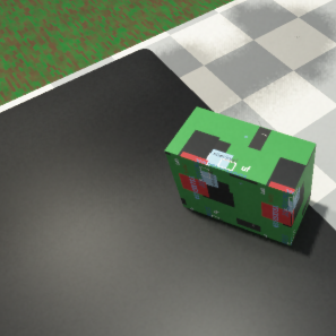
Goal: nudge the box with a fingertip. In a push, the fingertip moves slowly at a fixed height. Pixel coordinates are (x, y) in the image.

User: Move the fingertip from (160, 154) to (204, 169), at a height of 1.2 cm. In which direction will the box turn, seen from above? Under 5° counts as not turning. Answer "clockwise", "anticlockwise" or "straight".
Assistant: straight
